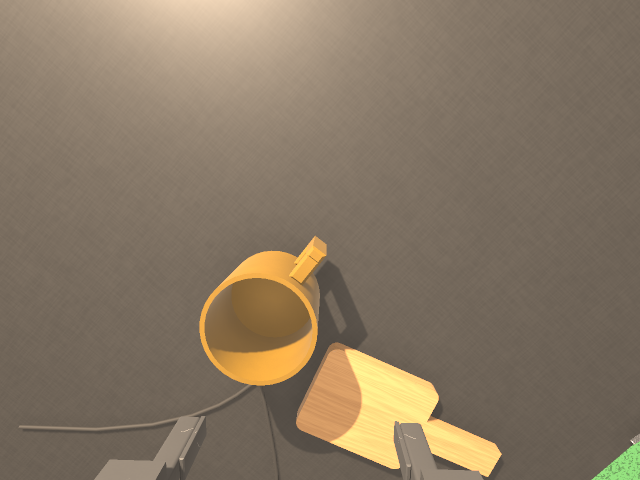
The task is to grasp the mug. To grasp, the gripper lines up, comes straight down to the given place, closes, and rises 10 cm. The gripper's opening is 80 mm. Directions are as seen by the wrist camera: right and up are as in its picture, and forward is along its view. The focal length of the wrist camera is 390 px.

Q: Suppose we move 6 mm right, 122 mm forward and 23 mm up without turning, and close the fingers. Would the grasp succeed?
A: Yes

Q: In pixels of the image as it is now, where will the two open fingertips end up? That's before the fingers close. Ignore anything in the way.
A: (262, 315) and (370, 318)

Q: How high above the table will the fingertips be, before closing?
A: 61 mm
